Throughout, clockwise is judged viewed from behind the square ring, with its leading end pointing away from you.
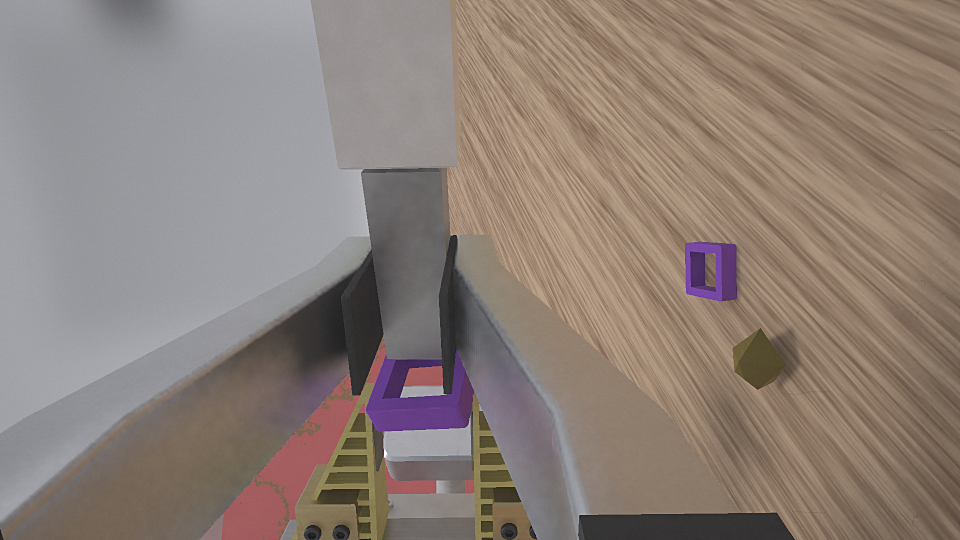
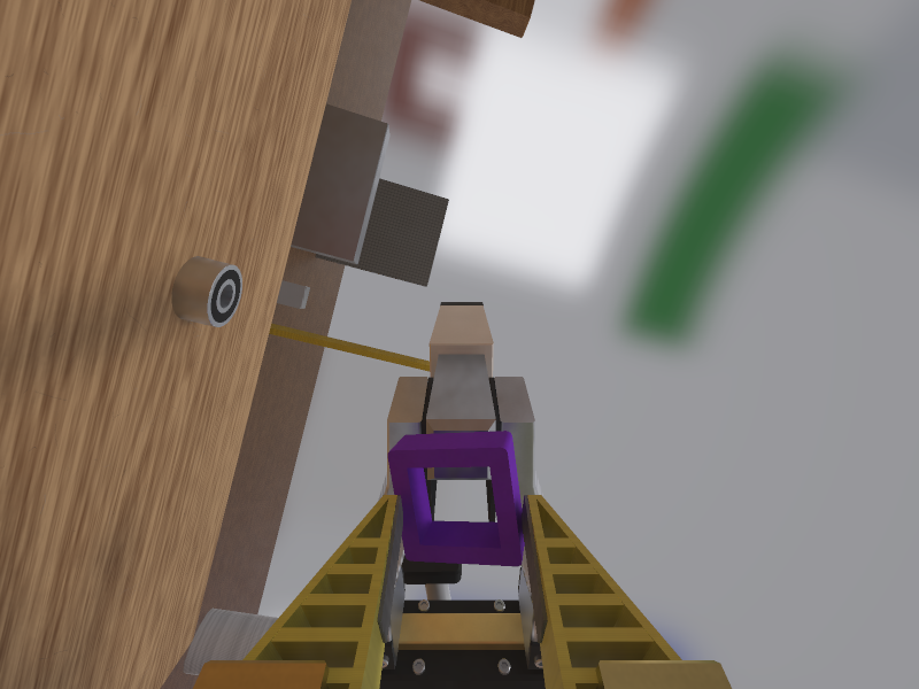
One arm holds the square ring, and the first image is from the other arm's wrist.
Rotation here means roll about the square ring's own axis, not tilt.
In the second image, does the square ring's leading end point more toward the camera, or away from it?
away
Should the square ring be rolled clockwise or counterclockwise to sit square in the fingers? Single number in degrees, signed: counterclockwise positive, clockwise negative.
-8
